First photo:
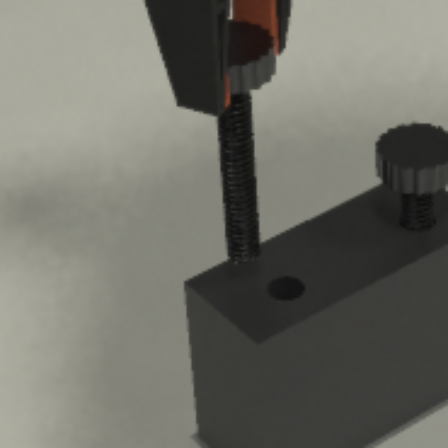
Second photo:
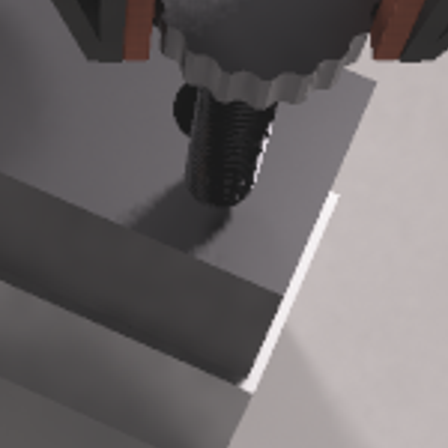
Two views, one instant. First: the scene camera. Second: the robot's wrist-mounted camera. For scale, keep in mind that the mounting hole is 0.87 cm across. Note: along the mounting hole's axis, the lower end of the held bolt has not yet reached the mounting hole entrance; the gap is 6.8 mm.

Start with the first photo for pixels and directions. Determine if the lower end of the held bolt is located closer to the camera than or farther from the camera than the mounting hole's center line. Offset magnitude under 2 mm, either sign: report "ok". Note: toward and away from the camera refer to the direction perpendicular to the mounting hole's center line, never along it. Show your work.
The first photo: tip at [243, 253], mounting hole at [286, 288]
The second photo: tip at [219, 176], mounting hole at [210, 109]
Let g be the gap along the axis, d the offset away from the first photo's camera, and s the offset to the right in the first photo
s ≈ -9.1 mm
In the first photo it looks 8.4 mm out along the axis: 0.77 g + 0.63 d + 0.01 s = 8.4
In the second photo it looks -7.1 mm out along the axis: 0.34 g - 0.64 d + 0.69 s = -7.1
Solving: g = 7.0 mm, d = 5.0 mm
So: Farther
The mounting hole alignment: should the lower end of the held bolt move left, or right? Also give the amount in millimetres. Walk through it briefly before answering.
Tip at [243, 253], mounting hole at [286, 288]
Gap along the axis ≈ 6.8 mm
Pushed straight in, it lands at [245, 277]
Its miss has a component of 39.7 px left
Scale that way ≈ 4.38 px/mm
Offset = 39.7 / 4.38 = 9.1 mm
So: 9.1 mm right
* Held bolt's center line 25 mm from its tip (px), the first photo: [237, 164]
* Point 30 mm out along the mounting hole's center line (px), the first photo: [280, 181]
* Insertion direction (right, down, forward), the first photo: [0.06, 0.84, 0.54]
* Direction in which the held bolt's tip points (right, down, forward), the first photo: [0.06, 0.84, 0.54]
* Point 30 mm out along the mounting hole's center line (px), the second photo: [229, 9]
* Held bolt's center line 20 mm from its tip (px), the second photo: [233, 117]
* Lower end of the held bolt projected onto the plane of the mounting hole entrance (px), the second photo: [215, 194]
